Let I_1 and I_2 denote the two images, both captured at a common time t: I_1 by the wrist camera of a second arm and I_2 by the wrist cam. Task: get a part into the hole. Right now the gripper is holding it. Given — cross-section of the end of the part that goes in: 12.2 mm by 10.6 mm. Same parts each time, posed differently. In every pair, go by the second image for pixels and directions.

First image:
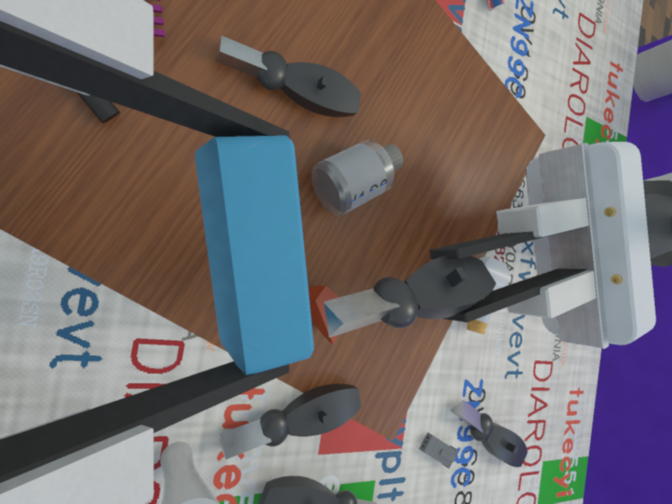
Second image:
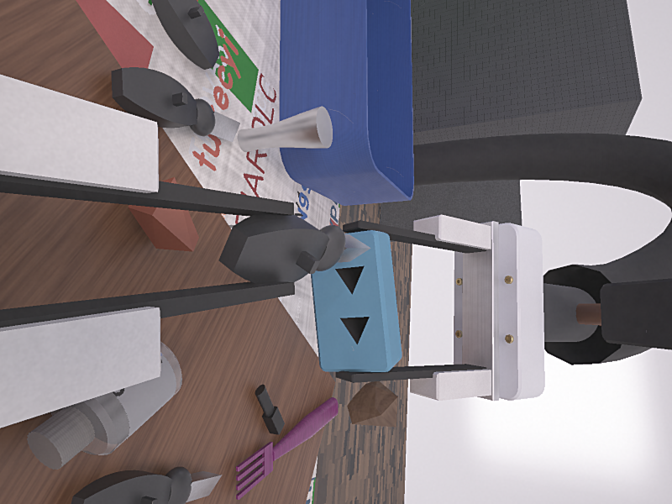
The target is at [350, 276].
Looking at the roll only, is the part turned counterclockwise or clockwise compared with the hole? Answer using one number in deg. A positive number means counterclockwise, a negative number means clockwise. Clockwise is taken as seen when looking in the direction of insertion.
-36
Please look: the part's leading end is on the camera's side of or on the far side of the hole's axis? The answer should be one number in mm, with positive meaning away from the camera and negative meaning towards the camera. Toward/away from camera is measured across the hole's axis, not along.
-7.6
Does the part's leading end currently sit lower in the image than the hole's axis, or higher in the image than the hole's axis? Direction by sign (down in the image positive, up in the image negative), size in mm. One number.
-12.8
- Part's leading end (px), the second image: [357, 248]

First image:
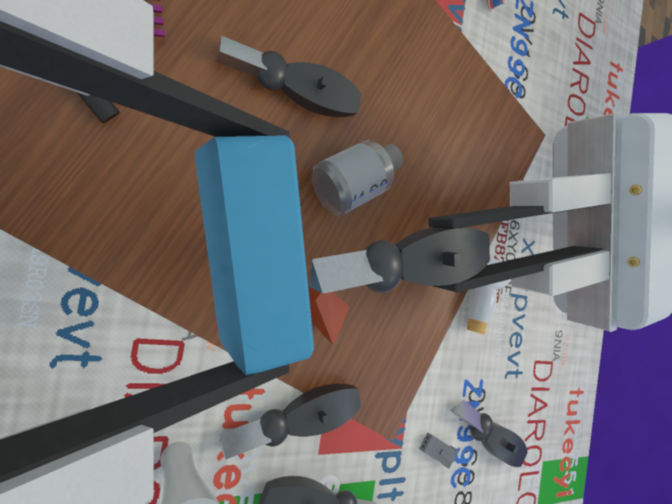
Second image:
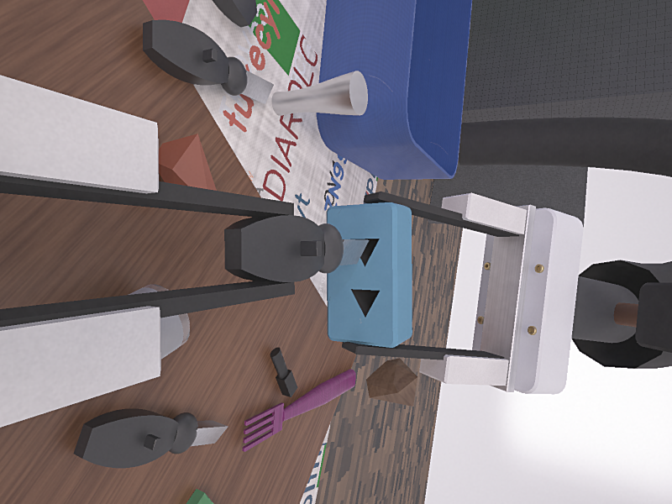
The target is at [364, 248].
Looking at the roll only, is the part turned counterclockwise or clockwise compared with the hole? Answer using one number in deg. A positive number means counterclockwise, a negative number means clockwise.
0
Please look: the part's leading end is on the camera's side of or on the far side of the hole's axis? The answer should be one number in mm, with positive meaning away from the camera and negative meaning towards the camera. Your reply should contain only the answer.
0.0
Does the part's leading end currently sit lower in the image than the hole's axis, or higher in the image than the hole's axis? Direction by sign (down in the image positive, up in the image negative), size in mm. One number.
0.0
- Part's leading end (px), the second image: [357, 248]

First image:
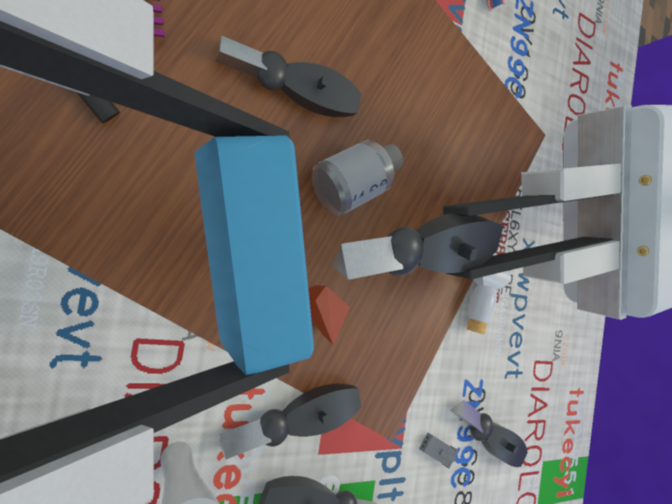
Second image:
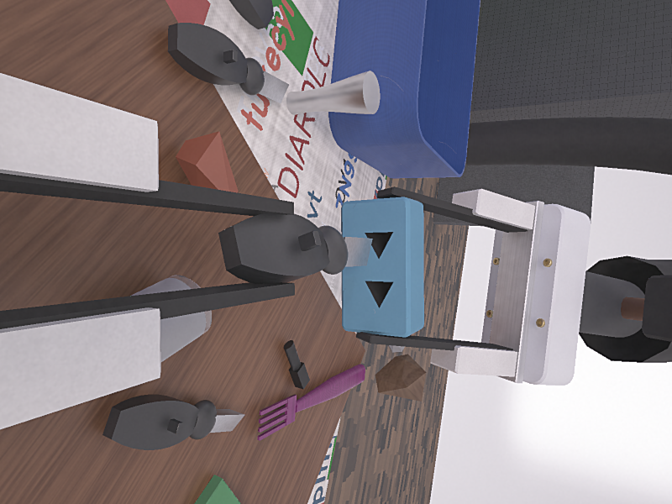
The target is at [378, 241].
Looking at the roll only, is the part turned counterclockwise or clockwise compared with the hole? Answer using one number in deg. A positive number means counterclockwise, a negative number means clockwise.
17
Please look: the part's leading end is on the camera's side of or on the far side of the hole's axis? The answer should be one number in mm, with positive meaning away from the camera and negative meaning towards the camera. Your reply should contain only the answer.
-0.5
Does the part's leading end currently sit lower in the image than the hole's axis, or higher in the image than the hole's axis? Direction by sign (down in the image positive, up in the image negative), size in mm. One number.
4.3
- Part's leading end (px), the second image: [363, 250]

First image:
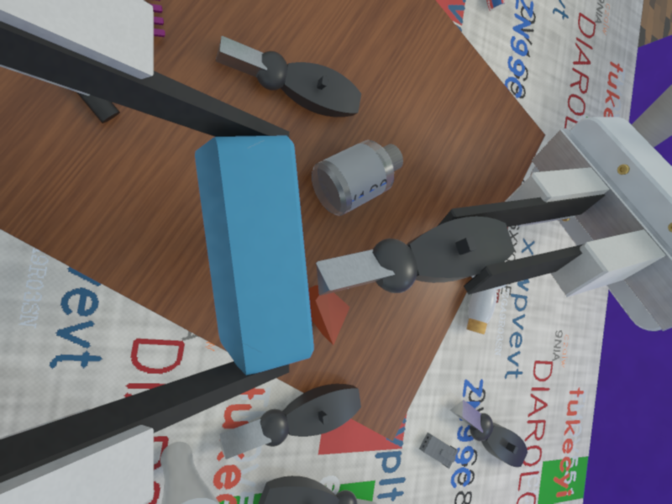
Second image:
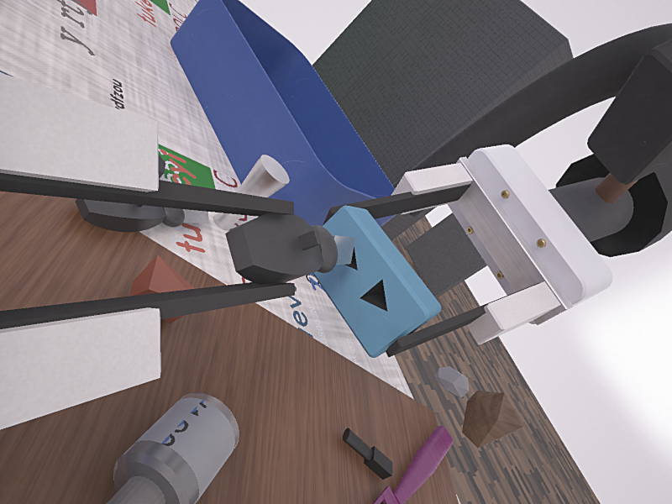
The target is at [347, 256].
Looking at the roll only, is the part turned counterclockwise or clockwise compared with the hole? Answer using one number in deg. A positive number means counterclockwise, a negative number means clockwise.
-21
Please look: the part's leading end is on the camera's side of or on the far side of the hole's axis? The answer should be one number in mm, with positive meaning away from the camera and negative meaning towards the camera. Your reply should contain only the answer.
-3.9
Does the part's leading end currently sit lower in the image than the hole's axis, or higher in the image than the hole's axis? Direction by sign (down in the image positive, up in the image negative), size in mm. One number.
-3.3
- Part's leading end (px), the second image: [346, 248]
